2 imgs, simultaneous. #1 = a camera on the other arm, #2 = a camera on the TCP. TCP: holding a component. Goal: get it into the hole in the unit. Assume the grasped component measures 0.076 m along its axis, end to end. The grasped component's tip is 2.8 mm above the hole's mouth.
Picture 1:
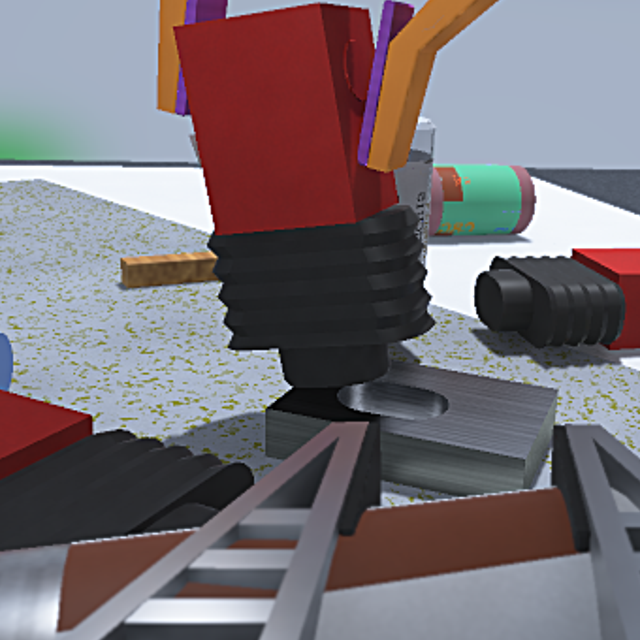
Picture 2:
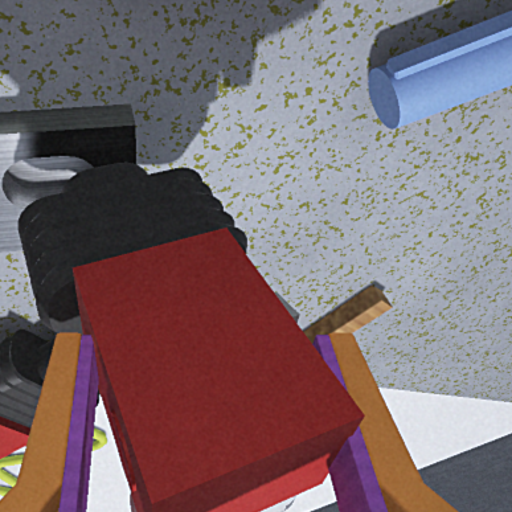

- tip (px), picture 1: [338, 374]
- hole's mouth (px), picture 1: [393, 399]
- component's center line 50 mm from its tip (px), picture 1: [297, 146]
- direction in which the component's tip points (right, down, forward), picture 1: [0.13, 0.96, 0.24]
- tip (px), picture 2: [104, 191]
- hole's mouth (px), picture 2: [51, 185]
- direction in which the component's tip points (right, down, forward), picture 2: [-0.35, -0.62, 0.70]
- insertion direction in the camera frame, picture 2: [-0.13, -0.66, 0.74]
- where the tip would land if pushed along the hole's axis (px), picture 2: [104, 184]
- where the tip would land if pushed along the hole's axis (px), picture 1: [338, 386]
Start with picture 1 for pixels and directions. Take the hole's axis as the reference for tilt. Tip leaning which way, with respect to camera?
Toward the camera.
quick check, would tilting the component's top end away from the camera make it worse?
yes
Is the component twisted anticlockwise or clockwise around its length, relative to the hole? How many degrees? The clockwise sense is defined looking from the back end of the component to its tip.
0°
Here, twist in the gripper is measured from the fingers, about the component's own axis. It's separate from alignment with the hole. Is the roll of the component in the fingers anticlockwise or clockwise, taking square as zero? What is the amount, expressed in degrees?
0°
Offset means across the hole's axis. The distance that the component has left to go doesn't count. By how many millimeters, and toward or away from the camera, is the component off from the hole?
5.9 mm away from the camera.
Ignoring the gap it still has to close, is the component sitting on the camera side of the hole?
No
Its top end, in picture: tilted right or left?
left
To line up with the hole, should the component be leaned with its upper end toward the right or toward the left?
Its upper end should be leaned toward the right.
